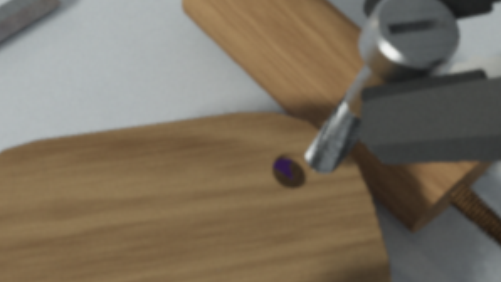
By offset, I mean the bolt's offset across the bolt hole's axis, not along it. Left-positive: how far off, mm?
-3.7 mm
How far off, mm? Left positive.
-3.7 mm
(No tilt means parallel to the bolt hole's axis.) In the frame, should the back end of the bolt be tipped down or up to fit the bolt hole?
down
